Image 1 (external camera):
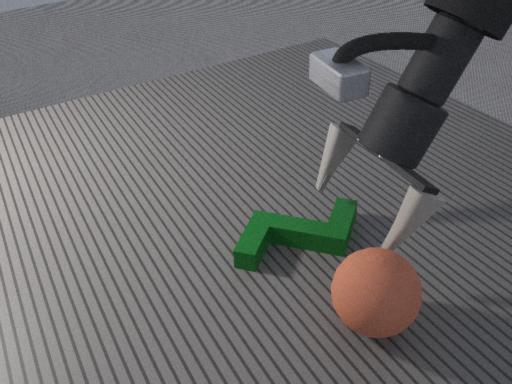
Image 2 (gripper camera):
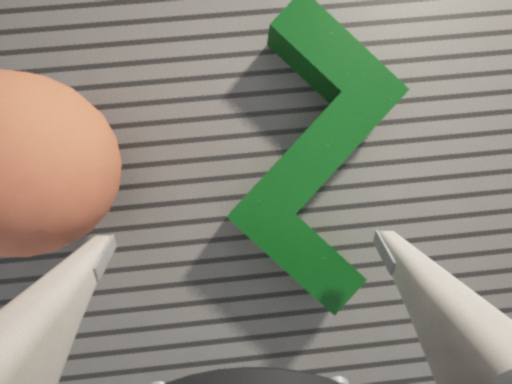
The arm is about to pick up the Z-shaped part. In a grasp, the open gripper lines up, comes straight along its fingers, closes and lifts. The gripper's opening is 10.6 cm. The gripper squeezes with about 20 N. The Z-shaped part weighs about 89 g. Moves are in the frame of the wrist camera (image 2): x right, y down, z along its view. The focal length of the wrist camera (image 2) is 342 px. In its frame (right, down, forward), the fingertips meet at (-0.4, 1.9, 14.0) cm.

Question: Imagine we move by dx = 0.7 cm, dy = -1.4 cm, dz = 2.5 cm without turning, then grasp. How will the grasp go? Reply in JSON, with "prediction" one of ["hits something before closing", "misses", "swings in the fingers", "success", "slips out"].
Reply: {"prediction": "success"}
